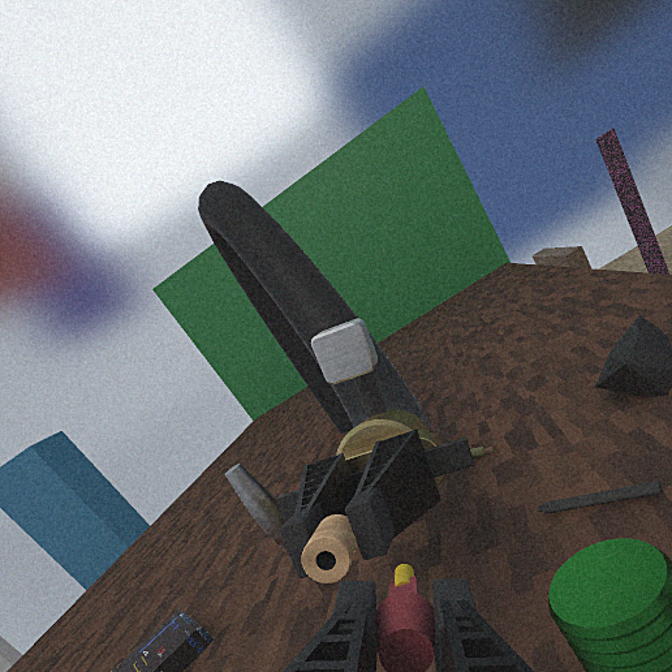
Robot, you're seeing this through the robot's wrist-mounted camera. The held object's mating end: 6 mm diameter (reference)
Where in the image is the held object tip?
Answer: [404, 571]
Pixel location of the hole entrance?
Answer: [325, 560]
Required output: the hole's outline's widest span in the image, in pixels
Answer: 19
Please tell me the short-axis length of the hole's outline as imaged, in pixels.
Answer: 18
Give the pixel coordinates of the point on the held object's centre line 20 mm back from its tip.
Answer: [405, 605]
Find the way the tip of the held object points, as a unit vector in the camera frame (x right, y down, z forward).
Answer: [0.00, -0.19, 0.98]
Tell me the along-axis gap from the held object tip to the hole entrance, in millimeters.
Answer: 0.5
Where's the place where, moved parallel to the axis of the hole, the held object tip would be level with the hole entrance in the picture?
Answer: [404, 571]
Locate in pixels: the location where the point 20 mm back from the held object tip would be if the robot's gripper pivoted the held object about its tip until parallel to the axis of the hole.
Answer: [402, 602]
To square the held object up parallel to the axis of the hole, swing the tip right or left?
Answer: Right
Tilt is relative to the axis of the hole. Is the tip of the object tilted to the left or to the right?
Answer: The tip is tilted to the left.
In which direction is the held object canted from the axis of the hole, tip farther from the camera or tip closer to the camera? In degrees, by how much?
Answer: 2° closer
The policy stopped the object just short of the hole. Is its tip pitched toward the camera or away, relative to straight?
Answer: Its tip is pitched toward the camera.
